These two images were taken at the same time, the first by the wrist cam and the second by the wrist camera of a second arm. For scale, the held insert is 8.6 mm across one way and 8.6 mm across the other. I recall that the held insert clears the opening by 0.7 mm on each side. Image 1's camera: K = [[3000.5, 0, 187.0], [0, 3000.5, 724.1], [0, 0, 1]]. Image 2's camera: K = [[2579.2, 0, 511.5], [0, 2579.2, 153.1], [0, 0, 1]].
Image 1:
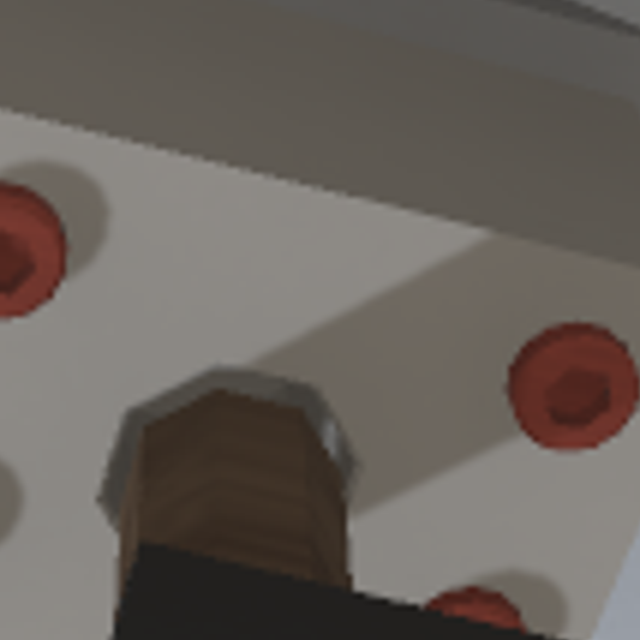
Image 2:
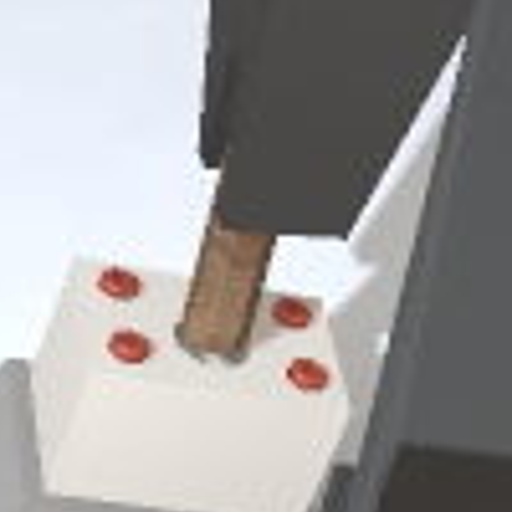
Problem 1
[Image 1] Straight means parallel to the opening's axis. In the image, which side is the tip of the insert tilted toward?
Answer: Right
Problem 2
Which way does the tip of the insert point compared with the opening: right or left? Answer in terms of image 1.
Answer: Right
